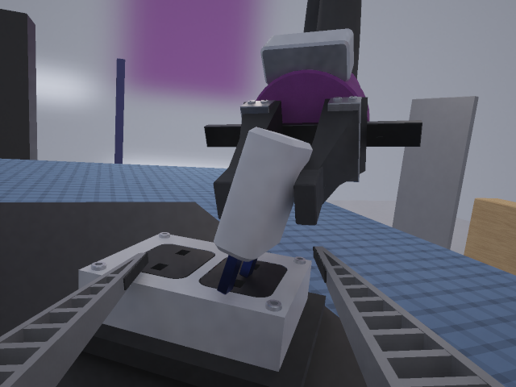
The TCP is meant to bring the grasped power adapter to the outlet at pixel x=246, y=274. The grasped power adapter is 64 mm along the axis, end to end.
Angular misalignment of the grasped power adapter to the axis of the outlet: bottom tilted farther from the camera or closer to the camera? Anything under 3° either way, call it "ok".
ok
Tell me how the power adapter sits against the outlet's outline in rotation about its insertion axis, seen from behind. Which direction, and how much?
Clockwise, 4 degrees
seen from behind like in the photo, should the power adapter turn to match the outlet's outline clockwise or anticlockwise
anticlockwise
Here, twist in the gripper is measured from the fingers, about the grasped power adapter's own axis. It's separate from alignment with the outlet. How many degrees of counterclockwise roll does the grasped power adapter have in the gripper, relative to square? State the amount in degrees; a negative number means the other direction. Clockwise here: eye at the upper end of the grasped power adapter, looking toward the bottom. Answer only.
-3
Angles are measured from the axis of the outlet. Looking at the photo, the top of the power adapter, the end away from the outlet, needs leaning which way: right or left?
left
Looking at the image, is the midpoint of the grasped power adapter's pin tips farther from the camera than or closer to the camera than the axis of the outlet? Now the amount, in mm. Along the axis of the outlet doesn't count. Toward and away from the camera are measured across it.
Closer, 12.5 mm
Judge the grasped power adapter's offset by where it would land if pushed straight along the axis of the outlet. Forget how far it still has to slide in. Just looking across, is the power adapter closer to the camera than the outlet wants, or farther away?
closer
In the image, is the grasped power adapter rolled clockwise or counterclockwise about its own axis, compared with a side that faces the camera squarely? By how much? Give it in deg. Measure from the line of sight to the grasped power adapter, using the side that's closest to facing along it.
Clockwise, 16°
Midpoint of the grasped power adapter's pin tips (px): (235, 282)
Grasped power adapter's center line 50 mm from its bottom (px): (274, 169)
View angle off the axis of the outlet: 68°
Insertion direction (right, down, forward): [-0.09, 0.98, 0.17]
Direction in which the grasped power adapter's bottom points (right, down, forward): [-0.31, 0.93, 0.19]
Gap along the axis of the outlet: 1.3 mm
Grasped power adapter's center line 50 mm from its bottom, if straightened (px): (245, 163)
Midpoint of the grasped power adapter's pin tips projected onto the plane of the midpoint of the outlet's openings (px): (235, 285)
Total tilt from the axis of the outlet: 13°
